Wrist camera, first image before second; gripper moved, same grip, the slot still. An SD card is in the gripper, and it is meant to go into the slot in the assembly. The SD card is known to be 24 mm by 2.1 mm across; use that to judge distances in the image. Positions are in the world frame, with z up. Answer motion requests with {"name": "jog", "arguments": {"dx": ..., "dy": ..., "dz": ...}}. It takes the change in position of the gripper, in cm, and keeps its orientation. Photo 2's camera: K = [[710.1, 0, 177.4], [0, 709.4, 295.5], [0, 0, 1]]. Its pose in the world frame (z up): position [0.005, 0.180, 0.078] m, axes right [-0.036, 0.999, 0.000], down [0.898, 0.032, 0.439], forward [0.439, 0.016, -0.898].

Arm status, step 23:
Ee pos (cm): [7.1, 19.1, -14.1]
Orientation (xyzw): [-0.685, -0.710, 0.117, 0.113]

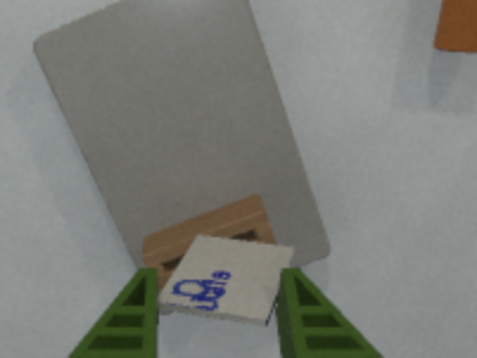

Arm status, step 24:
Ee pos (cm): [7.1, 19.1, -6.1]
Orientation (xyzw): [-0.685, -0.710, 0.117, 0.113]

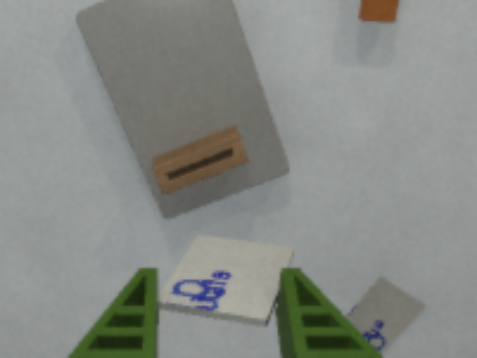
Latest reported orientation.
[-0.685, -0.710, 0.117, 0.113]
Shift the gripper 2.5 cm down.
{"name": "jog", "arguments": {"dx": 0.0, "dy": 0.0, "dz": -2.5}}
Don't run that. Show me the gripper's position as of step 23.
[7.1, 19.1, -14.1]
